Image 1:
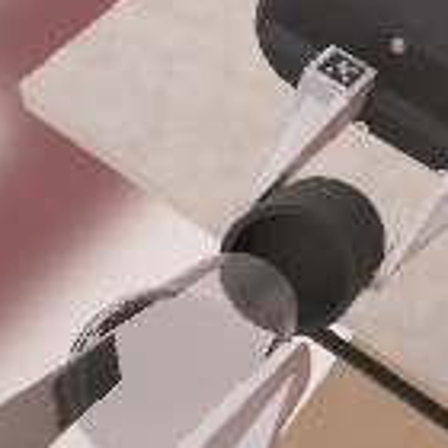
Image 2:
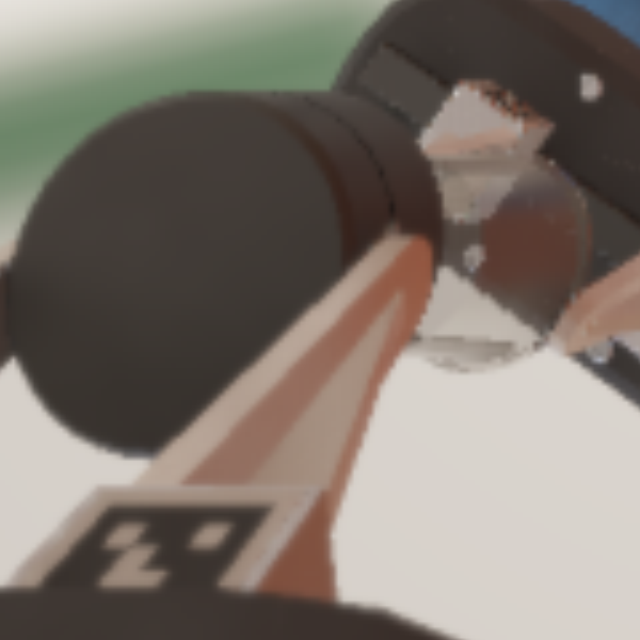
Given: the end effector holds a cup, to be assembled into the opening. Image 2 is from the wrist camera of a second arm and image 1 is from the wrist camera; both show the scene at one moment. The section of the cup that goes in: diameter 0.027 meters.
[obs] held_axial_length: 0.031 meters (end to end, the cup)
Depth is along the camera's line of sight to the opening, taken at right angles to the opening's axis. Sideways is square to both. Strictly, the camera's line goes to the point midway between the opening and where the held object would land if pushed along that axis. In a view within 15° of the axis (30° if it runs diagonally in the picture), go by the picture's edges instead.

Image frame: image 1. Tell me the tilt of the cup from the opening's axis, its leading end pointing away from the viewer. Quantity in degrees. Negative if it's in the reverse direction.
9
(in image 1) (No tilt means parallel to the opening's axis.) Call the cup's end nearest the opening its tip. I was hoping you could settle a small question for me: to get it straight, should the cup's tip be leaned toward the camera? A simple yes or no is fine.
Yes
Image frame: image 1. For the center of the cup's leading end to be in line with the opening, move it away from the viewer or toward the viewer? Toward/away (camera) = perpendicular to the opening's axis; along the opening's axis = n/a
away
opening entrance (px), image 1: [287, 271]
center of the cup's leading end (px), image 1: [233, 312]
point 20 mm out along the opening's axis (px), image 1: [249, 308]
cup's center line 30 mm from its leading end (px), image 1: [173, 381]
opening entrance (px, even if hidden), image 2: [296, 243]
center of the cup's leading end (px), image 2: [394, 251]
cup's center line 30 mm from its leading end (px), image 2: [488, 256]
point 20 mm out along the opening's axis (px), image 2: [372, 226]
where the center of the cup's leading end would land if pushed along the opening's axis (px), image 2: [285, 282]
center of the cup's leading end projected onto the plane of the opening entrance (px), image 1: [293, 256]
